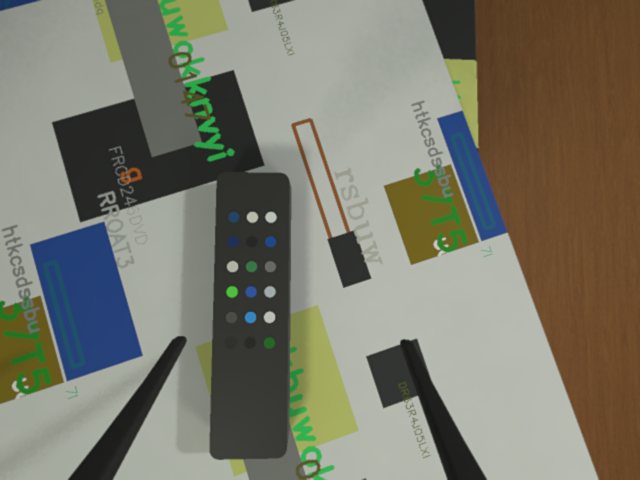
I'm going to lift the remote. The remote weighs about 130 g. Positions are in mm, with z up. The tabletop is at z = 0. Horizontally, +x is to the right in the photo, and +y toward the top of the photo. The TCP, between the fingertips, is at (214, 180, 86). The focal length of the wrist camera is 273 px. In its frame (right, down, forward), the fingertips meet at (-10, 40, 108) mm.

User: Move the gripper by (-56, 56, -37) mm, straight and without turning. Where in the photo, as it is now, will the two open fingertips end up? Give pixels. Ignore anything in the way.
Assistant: (115, 211) and (273, 215)

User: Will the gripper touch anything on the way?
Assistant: No.
